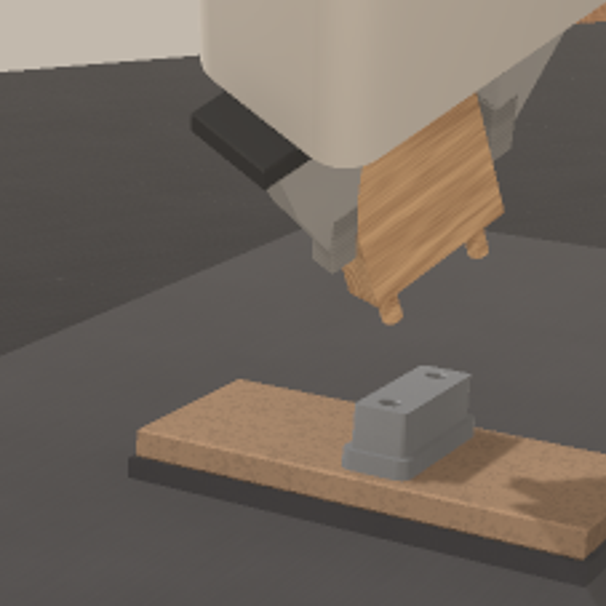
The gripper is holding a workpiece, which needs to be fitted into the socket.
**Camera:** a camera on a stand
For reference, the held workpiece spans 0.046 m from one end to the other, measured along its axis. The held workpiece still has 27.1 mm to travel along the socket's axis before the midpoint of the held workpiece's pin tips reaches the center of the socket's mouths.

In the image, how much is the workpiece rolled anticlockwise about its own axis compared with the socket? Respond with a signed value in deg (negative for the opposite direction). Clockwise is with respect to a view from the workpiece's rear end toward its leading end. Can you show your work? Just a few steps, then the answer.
Across its leading end, its midline runs from [385, 324] to [486, 248]
Matched to the socket, that would run from [411, 331] to [460, 242]
So it's rolled about 25° clockwise
Answer: -25
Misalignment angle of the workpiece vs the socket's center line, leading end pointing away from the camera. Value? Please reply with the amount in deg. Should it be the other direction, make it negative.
26
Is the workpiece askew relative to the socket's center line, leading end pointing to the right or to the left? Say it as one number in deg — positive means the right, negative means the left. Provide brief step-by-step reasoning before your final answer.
Leading end at [436, 286]
30 mm back along its center line: [409, 185]
If it were straight, that would be at [447, 160]
The difference has a component of 35.1 px to the left
At about 4.46 px/mm, that's 35.1 / 4.46 = 7.9 mm
Its rear end leans asin(7.9 / 30) = 15° that way, so its leading end points to the right
Answer: 15
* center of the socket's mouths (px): [414, 388]
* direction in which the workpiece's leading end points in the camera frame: [0.33, 0.75, 0.57]
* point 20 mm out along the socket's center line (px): [421, 308]
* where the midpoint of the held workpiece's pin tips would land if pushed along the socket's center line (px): [426, 396]
